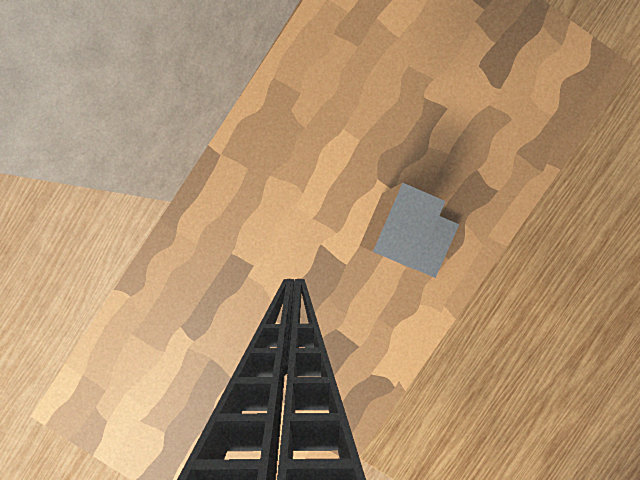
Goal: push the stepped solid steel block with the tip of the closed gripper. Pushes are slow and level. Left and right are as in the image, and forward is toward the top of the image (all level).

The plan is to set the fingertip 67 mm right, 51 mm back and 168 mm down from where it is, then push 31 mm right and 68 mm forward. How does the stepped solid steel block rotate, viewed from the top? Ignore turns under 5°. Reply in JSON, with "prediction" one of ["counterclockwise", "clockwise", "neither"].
{"prediction": "counterclockwise"}
